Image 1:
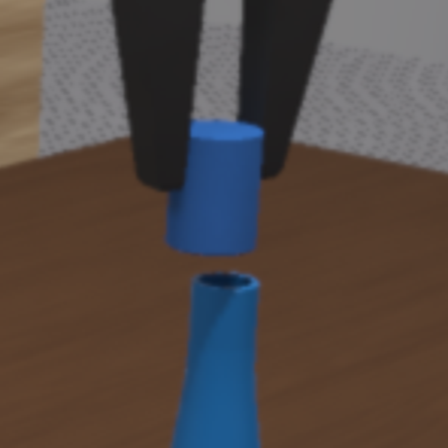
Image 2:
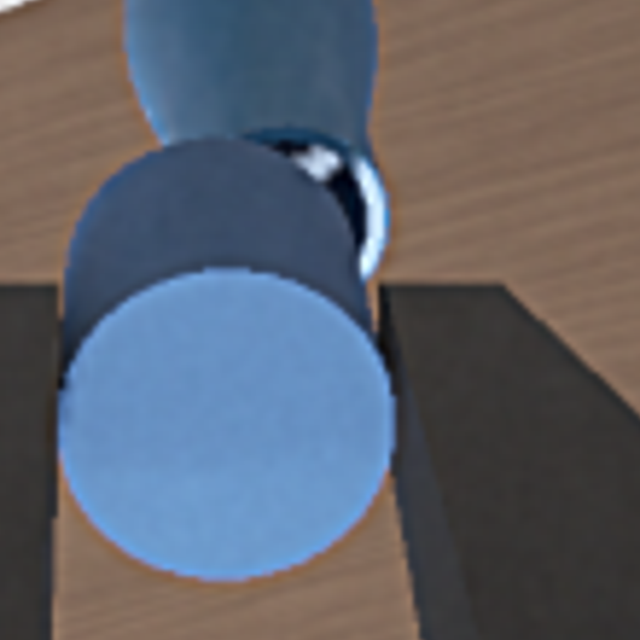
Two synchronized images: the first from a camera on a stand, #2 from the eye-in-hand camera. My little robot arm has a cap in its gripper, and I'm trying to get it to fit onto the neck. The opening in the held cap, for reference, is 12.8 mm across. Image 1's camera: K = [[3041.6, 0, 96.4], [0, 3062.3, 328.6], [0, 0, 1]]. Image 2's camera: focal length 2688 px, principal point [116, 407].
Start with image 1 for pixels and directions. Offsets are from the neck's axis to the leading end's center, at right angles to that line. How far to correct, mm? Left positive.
-3.1 mm

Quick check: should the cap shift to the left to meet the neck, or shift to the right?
It should shift to the right.

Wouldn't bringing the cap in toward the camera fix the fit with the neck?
No

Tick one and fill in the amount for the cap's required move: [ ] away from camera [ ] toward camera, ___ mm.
Away from camera, 3.2 mm
